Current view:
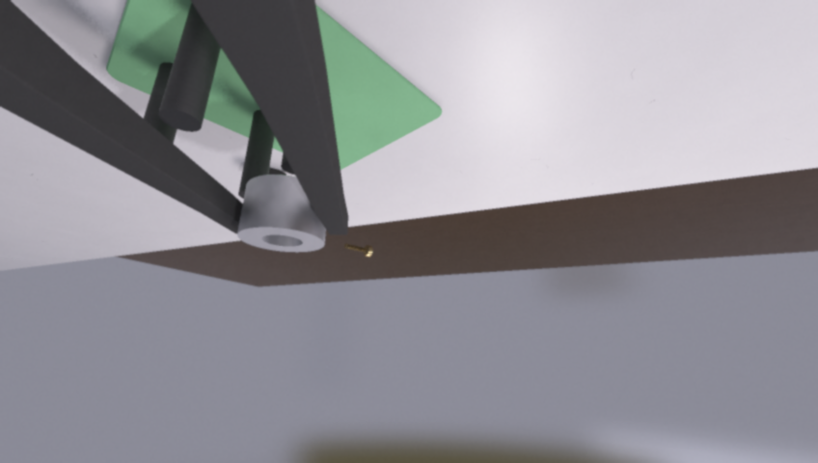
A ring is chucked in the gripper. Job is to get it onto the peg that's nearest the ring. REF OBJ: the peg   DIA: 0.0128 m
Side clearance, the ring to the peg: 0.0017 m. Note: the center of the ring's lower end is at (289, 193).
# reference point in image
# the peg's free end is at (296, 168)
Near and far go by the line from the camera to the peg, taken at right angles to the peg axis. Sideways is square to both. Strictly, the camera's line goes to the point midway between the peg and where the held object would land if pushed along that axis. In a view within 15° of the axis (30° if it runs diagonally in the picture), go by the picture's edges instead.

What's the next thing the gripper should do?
Shift the ring 1 mm right and 2 mm to the near side. Then slide it straight on.
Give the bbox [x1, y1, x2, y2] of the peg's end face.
[280, 161, 311, 175]
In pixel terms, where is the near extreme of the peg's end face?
(297, 161)
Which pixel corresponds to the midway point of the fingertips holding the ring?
(292, 224)
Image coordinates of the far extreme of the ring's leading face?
(287, 207)
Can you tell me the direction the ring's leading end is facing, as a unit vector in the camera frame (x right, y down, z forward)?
[0.01, -0.95, 0.33]
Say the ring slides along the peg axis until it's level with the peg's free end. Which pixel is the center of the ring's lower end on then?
(292, 170)
